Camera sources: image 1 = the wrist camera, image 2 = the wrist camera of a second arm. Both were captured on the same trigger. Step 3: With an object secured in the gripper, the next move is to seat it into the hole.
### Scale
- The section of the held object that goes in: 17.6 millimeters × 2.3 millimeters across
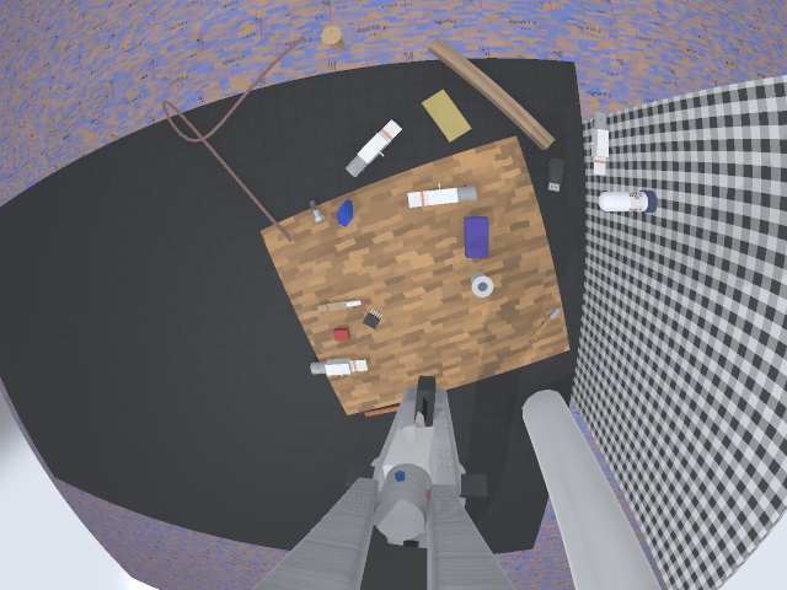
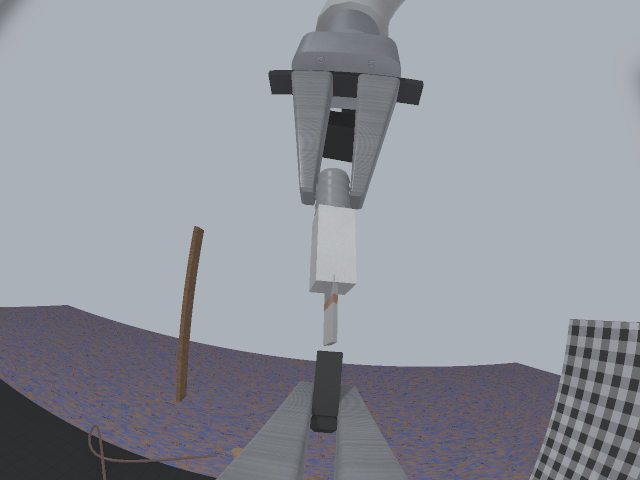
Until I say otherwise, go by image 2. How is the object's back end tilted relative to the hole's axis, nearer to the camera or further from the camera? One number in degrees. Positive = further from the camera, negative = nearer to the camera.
0
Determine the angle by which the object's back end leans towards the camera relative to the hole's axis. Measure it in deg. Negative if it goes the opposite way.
0
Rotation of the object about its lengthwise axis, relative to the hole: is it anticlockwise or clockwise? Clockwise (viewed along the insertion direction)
Anticlockwise
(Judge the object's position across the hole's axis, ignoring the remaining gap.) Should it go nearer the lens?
No
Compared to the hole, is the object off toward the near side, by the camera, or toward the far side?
Toward the near side, 6 mm.
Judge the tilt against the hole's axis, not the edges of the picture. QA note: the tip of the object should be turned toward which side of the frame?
Left
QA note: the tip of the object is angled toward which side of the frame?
Right
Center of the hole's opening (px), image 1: (424, 413)
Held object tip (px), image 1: (422, 426)
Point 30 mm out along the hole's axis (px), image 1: (422, 437)
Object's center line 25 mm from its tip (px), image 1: (417, 446)
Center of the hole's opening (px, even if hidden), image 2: (329, 353)
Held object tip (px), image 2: (330, 344)
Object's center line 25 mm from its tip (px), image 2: (331, 284)
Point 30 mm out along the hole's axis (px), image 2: (335, 284)
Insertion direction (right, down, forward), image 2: [-0.09, 0.89, -0.45]
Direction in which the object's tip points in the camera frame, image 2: [-0.03, 0.89, -0.45]
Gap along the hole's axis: 3 mm
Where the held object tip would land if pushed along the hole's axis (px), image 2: (329, 352)
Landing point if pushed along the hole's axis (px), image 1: (423, 423)
